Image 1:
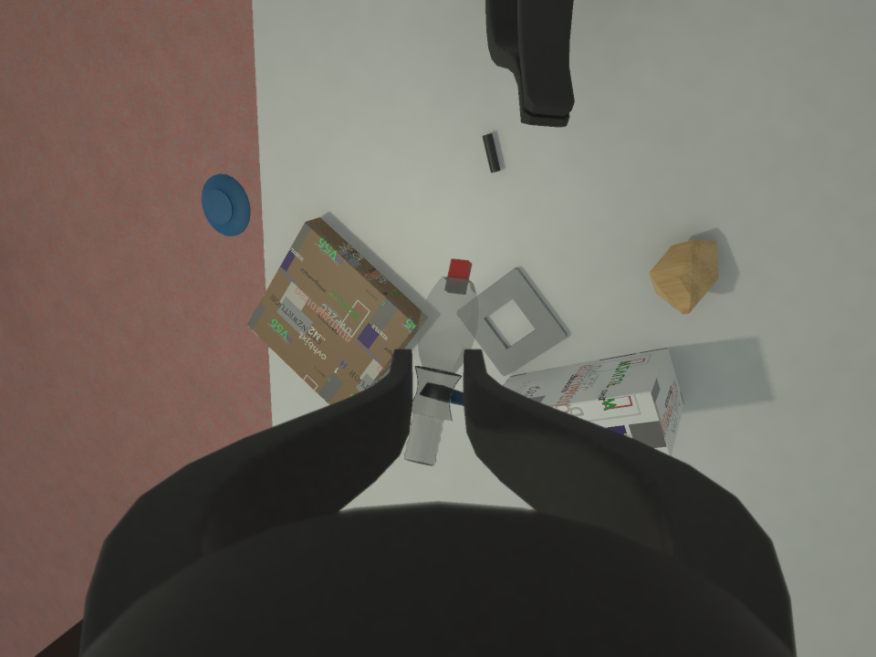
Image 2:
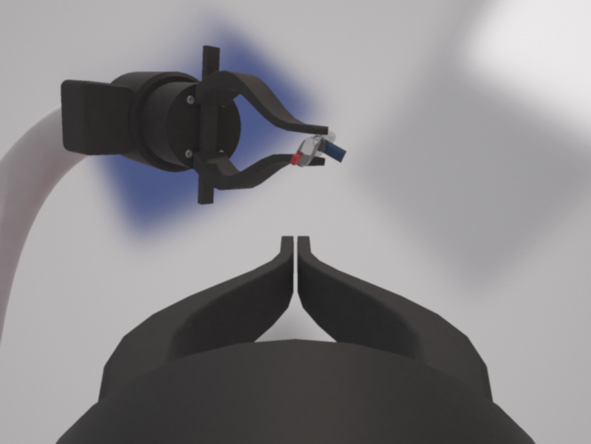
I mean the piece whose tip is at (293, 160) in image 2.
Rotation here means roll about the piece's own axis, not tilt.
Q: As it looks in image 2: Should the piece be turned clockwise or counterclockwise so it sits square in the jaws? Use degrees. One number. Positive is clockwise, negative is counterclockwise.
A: -23
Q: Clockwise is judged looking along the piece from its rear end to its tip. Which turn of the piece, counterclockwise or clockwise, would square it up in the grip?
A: Clockwise
